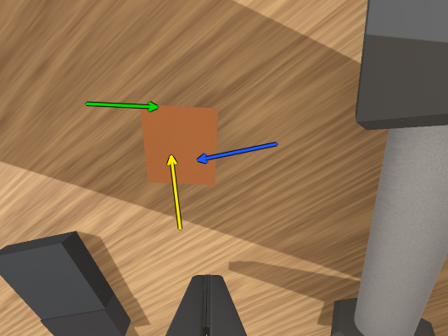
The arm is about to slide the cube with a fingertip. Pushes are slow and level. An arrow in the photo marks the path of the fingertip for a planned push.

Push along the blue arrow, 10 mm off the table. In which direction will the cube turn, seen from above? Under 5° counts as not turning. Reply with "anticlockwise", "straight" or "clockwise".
clockwise
